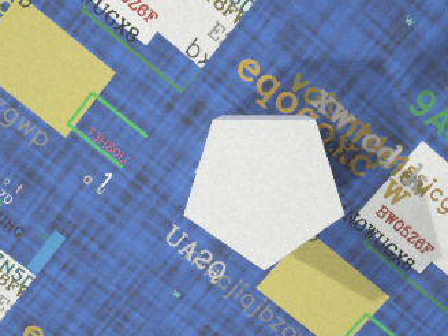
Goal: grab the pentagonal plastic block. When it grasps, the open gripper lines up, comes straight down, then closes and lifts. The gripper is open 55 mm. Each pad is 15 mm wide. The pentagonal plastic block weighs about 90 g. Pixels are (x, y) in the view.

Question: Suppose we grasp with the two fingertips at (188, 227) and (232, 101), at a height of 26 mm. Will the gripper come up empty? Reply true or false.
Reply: false
